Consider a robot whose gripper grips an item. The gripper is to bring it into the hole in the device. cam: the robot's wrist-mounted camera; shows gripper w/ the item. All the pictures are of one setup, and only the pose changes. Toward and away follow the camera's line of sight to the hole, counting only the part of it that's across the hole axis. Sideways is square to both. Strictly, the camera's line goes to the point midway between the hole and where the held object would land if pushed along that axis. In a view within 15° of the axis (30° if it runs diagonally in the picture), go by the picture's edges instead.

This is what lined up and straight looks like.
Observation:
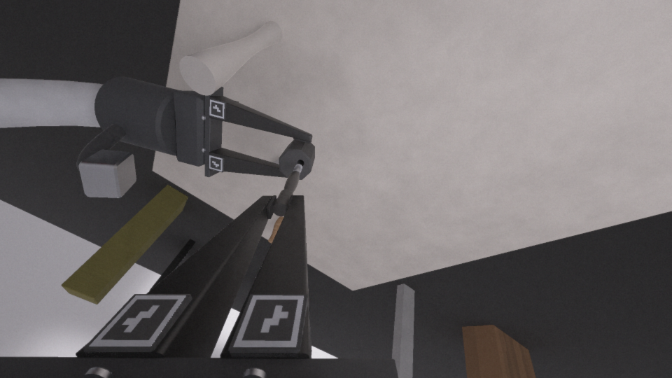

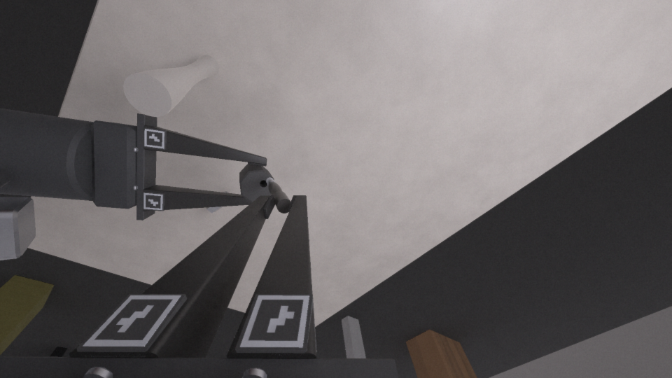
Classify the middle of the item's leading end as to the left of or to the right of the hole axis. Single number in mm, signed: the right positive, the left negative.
5.0

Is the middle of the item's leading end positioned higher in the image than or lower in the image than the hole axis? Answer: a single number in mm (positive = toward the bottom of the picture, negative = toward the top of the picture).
-3.8

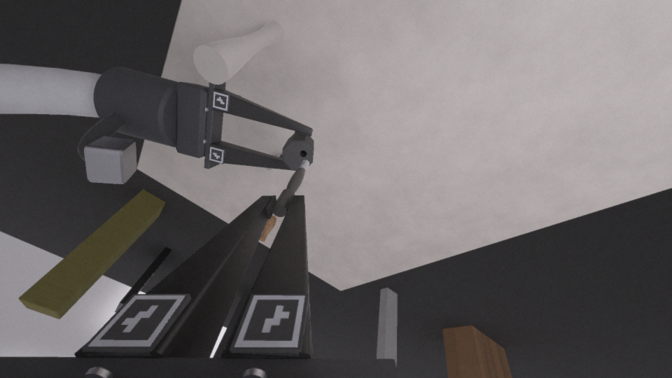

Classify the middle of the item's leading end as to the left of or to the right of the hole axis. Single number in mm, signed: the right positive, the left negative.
3.8

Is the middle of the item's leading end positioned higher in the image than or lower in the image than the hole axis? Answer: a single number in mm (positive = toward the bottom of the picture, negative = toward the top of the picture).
1.5

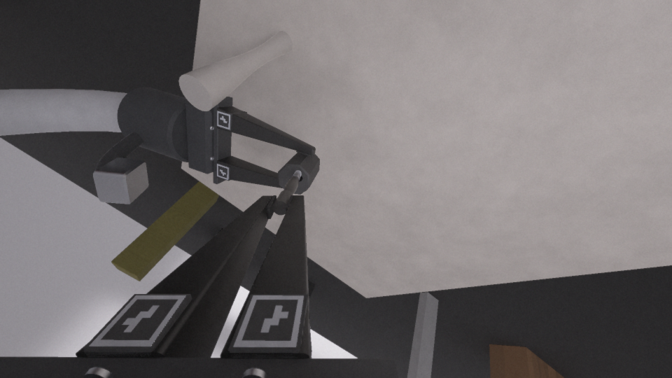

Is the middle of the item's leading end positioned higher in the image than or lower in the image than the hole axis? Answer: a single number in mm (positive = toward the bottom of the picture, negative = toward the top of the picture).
-5.2

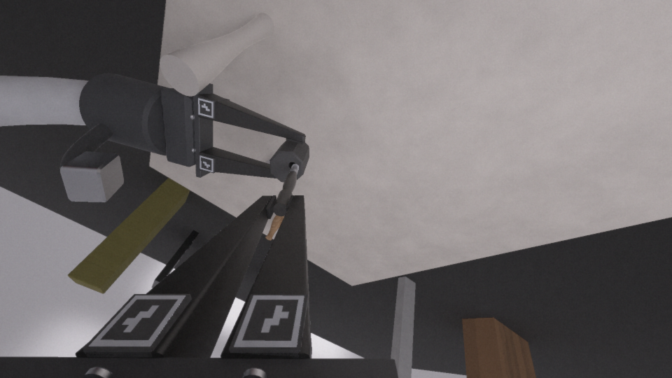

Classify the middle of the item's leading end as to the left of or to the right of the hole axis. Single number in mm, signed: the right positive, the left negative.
3.2

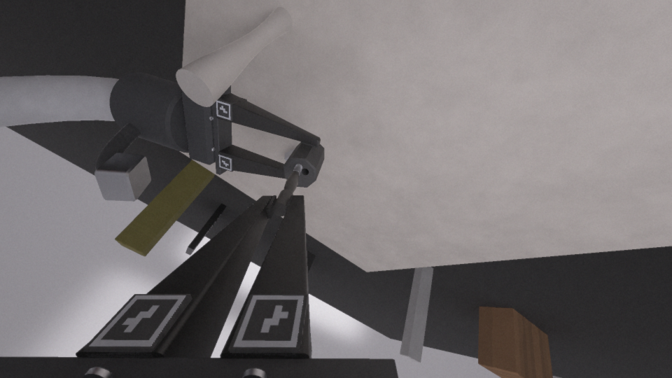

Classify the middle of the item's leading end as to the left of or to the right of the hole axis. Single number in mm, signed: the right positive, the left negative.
-7.0

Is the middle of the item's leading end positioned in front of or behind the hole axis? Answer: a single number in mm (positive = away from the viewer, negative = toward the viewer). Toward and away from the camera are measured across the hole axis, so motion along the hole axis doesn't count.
-1.6

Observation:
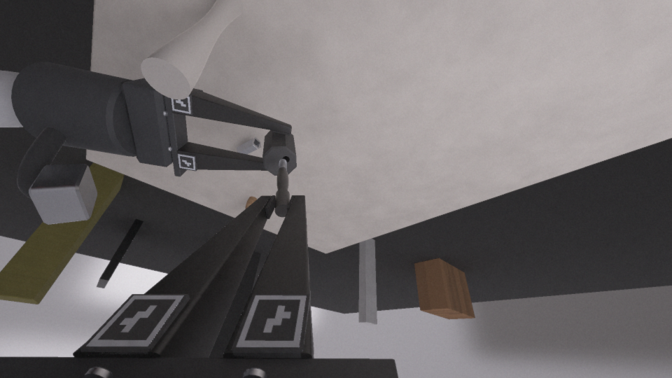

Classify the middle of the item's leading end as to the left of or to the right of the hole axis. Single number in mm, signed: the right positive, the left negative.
-2.9

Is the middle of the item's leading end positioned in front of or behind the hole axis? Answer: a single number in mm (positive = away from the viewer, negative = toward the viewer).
-2.4

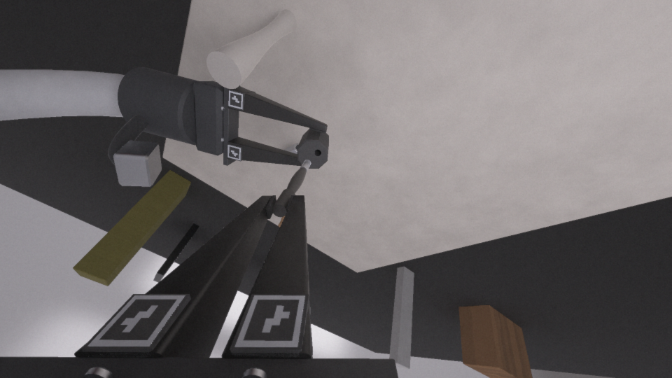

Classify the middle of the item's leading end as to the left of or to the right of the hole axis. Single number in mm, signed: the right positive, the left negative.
-7.1
